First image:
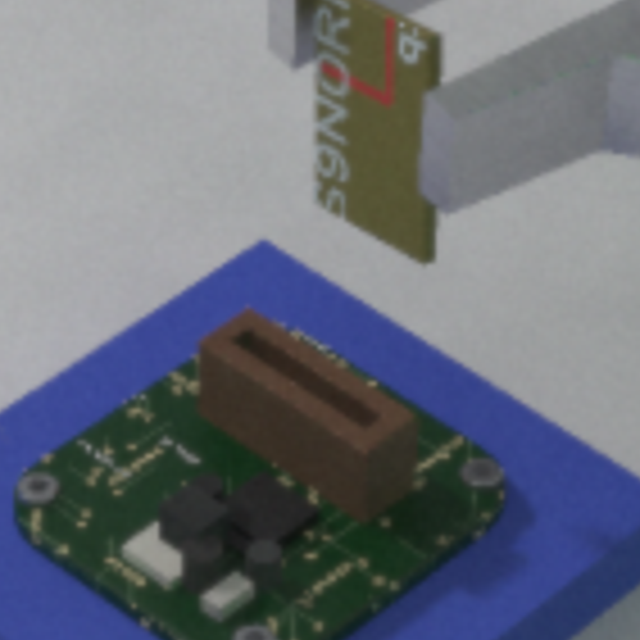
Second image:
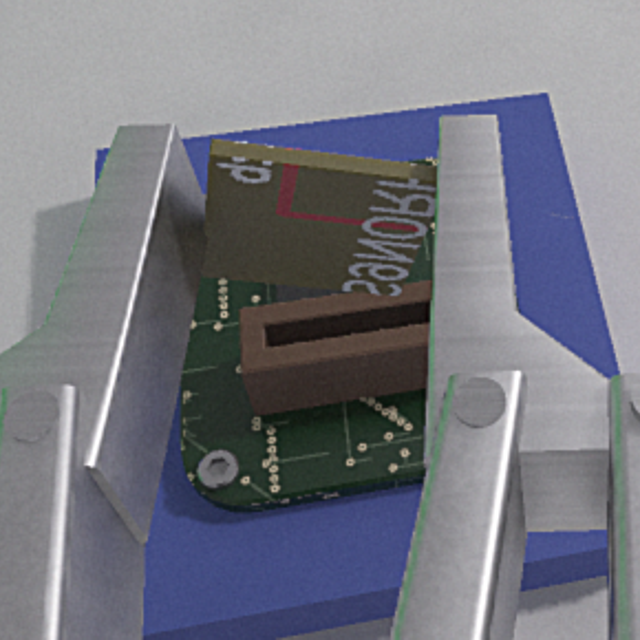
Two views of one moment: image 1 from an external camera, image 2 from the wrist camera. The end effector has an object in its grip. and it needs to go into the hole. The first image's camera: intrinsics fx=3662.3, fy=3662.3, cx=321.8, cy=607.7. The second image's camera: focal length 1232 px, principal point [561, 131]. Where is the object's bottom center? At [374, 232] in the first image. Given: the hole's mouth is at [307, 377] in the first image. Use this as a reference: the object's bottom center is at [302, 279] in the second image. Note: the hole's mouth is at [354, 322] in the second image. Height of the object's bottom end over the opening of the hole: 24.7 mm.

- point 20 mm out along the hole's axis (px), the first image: [309, 266]
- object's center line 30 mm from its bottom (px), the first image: [378, 21]
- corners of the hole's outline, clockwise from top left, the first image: [231, 339], [249, 327], [383, 415], [365, 427]
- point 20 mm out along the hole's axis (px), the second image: [341, 246]
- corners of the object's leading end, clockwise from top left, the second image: [203, 261], [399, 281], [398, 296], [201, 277]
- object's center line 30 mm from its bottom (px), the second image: [328, 170]
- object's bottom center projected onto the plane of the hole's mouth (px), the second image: [323, 371]
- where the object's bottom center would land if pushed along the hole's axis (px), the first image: [368, 370]

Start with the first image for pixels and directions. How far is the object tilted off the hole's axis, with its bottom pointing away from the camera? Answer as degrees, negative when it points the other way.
-15

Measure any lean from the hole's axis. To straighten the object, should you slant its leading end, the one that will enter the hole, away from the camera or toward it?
away

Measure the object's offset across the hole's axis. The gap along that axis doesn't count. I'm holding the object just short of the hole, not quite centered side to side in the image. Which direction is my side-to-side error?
Rightward.

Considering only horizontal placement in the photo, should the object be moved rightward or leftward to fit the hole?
It should be moved leftward.

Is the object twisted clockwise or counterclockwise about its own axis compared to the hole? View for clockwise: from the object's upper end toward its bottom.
clockwise

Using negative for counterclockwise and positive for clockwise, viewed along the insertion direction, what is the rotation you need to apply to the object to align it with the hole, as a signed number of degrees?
-10°

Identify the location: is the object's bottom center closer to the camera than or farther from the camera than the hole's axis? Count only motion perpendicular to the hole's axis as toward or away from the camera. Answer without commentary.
farther

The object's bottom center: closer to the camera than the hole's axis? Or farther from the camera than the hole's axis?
farther

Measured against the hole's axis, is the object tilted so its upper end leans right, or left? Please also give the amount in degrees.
left, 1 deg

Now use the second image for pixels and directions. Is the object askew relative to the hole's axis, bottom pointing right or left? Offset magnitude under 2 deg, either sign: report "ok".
left

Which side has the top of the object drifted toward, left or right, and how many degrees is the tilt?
Right, 10°
